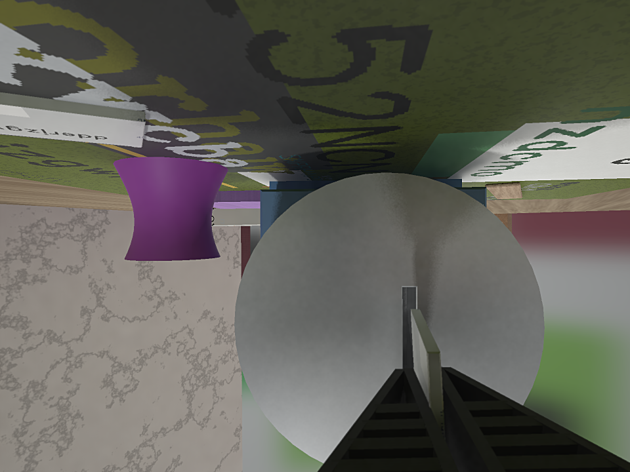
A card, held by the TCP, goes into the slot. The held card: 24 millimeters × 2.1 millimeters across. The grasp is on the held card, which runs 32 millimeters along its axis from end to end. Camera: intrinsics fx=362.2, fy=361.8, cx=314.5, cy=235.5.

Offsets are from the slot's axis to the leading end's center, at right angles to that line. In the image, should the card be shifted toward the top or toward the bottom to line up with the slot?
Toward the top
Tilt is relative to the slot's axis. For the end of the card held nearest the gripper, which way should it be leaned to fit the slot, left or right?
right
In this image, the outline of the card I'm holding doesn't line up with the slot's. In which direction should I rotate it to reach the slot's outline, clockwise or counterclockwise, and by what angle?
Clockwise, 3.0°.
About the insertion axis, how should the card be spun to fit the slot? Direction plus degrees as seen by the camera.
CW 3.0°
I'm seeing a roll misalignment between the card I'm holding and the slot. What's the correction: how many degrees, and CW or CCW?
3.0° CW
